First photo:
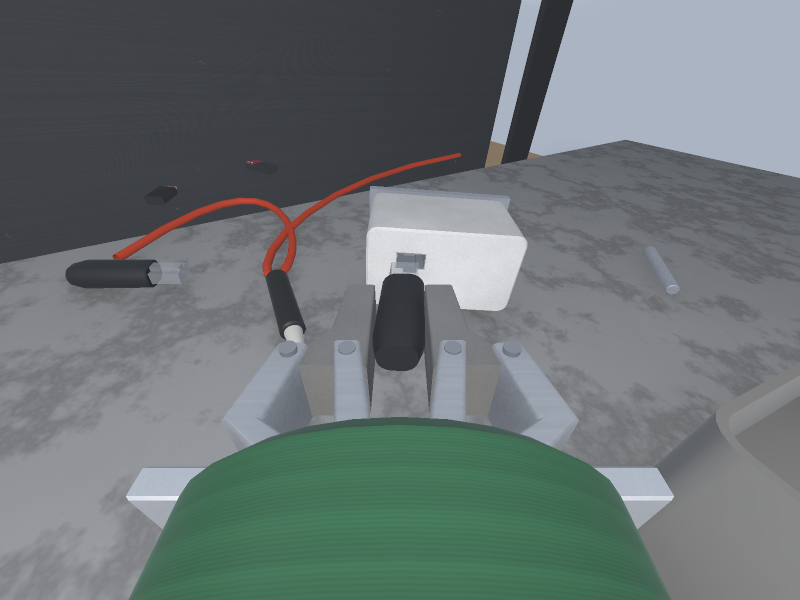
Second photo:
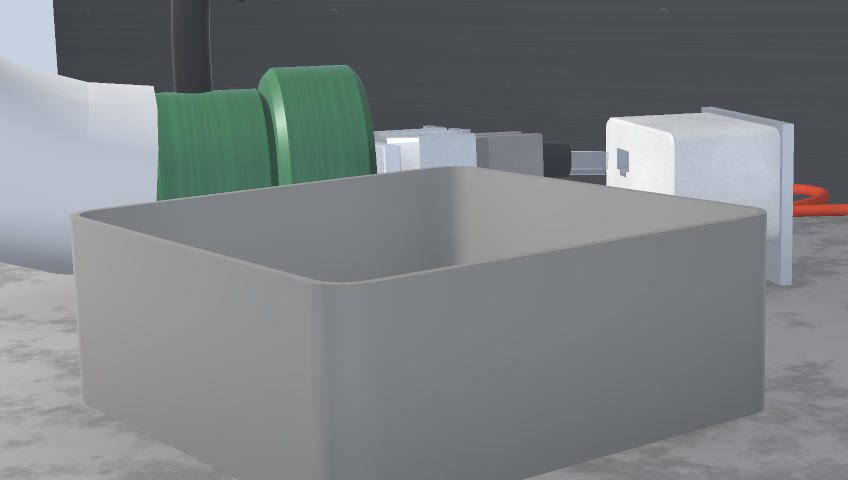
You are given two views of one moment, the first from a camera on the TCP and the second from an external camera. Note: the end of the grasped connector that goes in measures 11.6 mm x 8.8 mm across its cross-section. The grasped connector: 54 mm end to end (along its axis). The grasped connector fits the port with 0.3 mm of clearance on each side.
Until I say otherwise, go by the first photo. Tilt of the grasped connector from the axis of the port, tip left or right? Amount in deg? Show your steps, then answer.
Tip at x=405, y=268
50 mm back along its center line: x=397, y=349
If it were straight, that would be at x=407, y=355
The difference has a component of 8.8 px left
At about 3.26 px/mm, that's 8.8 / 3.26 = 2.7 mm
Its back end leans asin(2.7 / 50) = 3° that way, so its tip points right
So: 3° right

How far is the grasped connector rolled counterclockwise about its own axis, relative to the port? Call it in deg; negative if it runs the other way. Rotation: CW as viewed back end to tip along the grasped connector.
4

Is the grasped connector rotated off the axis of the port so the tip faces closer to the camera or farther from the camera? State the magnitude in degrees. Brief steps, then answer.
If it were straight, the grasped connector would be seen about 32° from end-on
It's seen about 29° from end-on
Its back end leans 32 - 29 = 3° closer to the camera, so its tip points farther from the camera
So: 3° farther
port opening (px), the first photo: x=410, y=261
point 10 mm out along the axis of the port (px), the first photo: x=411, y=273
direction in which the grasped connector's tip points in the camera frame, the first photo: [0.06, -0.57, 0.82]
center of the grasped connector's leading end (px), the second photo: x=604, y=160
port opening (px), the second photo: x=622, y=160
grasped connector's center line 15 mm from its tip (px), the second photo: x=566, y=160
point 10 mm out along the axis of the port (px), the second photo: x=598, y=161
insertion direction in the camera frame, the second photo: [0.97, -0.07, 0.22]
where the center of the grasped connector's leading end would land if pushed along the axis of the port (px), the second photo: x=620, y=159
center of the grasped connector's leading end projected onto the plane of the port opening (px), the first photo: x=404, y=260

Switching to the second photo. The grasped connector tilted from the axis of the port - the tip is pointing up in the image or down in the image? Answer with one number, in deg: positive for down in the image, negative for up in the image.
3
